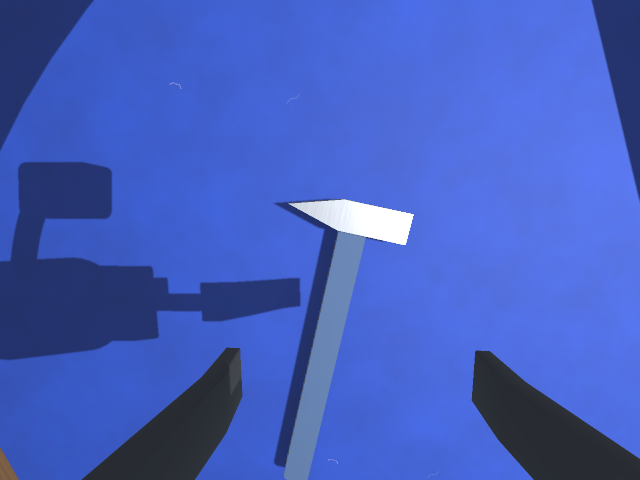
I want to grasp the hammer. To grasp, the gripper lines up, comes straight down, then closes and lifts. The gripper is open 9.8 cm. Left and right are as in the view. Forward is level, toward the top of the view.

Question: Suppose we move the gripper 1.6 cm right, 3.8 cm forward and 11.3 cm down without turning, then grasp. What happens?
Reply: The fingers miss it, and close on air.

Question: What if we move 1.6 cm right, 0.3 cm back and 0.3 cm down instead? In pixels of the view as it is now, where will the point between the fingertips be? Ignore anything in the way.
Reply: (392, 376)

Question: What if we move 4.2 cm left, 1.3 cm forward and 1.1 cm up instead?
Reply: (249, 357)
